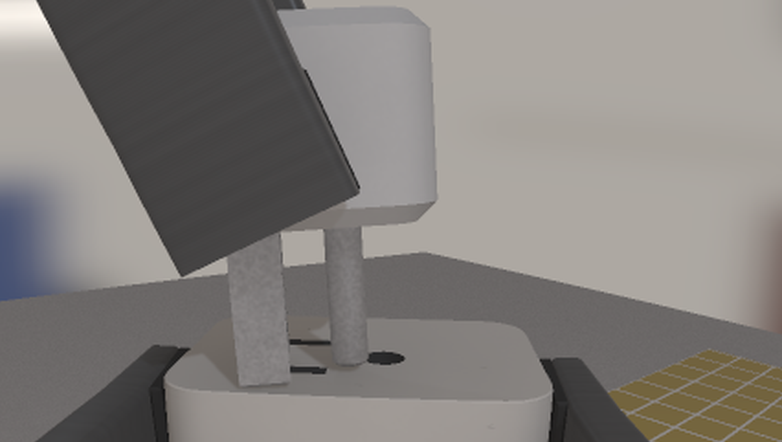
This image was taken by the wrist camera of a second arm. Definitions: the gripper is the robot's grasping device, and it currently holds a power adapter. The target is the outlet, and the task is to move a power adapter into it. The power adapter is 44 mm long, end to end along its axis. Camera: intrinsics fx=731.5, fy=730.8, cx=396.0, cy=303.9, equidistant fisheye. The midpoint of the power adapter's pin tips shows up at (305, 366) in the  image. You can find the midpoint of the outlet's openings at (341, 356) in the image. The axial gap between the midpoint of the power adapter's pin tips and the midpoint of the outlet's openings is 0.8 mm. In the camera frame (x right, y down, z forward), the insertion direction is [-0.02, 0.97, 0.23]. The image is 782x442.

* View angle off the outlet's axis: 72.5 deg
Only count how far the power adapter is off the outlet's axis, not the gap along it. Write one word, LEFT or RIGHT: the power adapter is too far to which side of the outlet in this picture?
LEFT
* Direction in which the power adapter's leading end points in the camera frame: [0.04, 0.97, 0.23]
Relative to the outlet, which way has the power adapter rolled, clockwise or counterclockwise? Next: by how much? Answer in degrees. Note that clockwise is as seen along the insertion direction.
Counterclockwise, 10.2 deg
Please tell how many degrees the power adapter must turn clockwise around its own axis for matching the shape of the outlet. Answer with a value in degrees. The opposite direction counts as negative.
+10.2
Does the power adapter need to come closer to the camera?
No.
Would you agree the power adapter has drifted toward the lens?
Yes
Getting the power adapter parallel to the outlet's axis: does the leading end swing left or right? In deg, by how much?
Left, 3.8 deg
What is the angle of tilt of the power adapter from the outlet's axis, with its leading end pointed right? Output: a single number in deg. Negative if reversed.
+3.8
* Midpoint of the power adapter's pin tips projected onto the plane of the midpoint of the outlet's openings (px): (305, 371)
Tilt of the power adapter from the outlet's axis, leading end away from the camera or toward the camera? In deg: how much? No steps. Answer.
Toward, 0.6 deg
